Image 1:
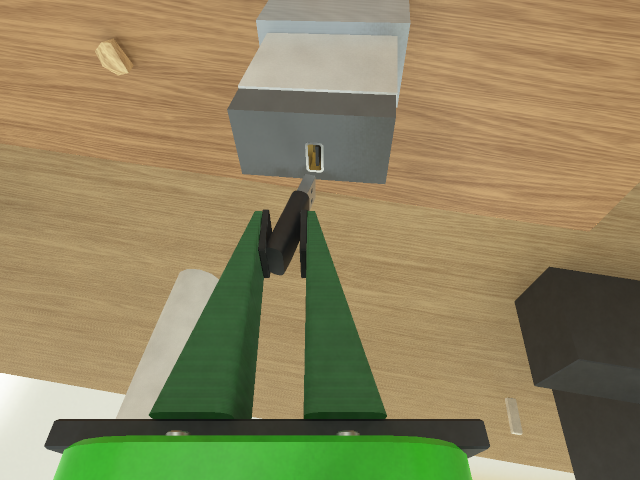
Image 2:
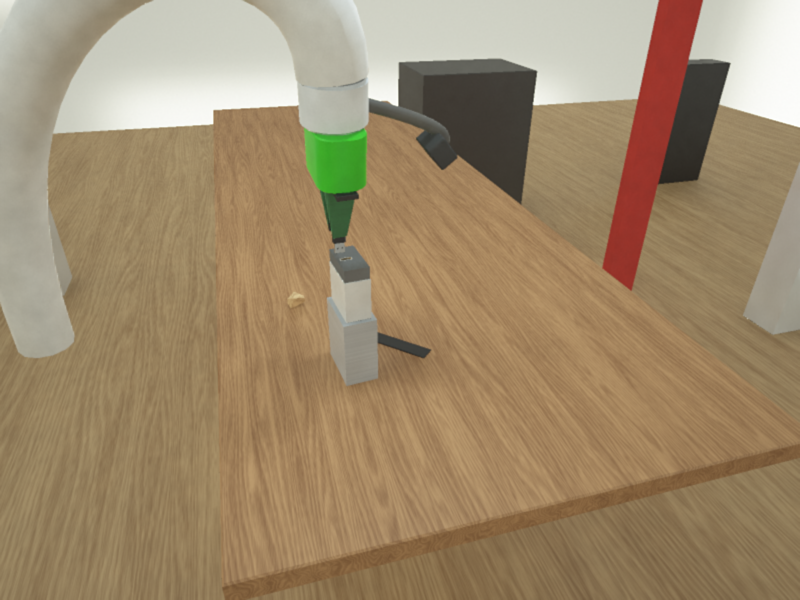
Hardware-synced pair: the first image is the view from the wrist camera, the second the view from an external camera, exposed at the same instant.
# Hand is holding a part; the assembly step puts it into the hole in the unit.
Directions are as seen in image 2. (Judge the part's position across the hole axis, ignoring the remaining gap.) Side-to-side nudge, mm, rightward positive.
7 mm

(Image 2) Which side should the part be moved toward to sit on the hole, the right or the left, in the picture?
right

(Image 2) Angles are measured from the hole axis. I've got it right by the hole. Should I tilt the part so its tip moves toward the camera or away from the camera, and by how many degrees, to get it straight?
Tip away from the camera, 9°

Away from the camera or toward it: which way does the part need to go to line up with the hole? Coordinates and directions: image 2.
away

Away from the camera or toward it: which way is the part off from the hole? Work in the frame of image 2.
toward
